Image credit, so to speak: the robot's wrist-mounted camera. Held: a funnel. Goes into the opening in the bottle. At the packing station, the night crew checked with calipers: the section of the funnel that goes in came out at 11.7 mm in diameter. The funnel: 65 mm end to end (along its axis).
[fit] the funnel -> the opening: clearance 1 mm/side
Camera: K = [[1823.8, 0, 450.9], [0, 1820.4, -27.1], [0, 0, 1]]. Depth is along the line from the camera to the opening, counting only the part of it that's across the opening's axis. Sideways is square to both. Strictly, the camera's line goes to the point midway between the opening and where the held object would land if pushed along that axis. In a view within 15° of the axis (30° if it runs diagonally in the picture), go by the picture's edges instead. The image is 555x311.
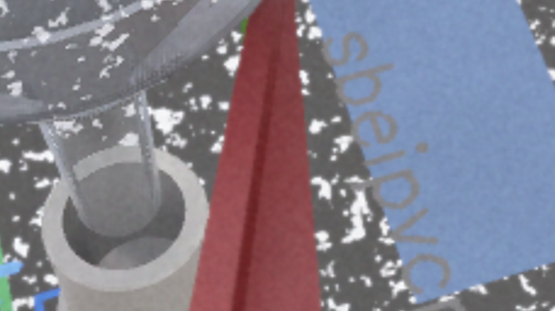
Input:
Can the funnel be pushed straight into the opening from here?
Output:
Yes. It's lined up and straight, so slide it straight in.
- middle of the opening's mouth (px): (124, 214)
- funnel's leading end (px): (119, 199)
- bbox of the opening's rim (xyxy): [62, 161, 185, 269]
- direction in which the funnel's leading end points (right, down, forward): [0.00, 0.59, 0.81]
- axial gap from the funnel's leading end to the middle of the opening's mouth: 3.6 mm
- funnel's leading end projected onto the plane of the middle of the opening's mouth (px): (124, 214)
